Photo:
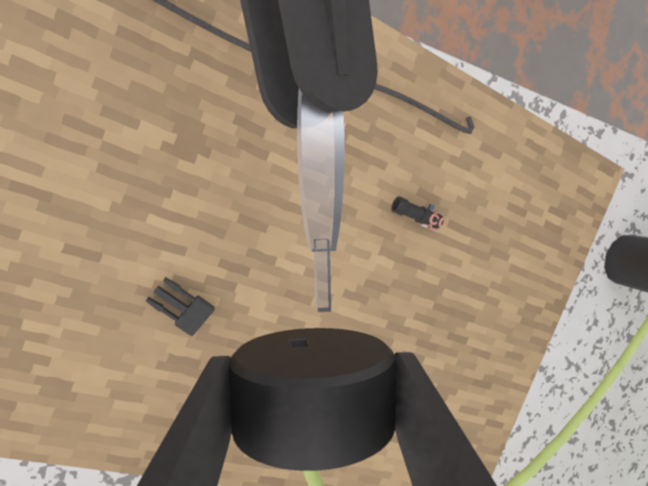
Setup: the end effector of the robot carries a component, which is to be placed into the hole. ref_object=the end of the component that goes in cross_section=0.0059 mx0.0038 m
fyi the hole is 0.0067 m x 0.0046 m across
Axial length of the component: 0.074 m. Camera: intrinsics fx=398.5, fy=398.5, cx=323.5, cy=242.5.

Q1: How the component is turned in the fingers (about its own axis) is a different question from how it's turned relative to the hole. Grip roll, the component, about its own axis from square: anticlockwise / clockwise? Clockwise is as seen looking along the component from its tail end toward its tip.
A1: Clockwise
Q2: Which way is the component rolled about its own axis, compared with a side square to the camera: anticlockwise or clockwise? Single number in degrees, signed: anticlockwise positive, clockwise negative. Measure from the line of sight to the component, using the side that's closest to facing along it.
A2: +7
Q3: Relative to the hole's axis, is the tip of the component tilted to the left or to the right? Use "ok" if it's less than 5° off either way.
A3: ok
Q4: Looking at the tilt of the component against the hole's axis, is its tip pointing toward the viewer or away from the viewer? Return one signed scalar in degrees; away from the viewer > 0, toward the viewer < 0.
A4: 0
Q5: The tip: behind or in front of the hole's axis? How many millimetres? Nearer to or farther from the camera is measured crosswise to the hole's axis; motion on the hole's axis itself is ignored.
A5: 0 mm
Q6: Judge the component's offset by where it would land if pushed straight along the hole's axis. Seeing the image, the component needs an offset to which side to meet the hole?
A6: The left
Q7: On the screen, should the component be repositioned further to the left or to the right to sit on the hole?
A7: It should be repositioned further to the left.
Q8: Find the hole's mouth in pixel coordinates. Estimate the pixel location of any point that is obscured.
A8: [298, 342]
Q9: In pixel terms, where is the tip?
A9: [323, 309]
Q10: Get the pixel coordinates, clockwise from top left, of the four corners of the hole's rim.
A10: [289, 339], [305, 338], [308, 345], [291, 347]
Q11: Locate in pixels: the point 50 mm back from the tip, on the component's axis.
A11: [318, 129]
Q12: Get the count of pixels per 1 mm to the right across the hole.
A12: 3.6
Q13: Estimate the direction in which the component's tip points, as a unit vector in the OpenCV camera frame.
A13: [0.02, 1.00, 0.06]
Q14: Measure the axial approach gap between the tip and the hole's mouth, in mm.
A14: 9 mm
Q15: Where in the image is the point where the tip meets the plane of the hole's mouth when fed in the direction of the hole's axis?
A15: [324, 341]
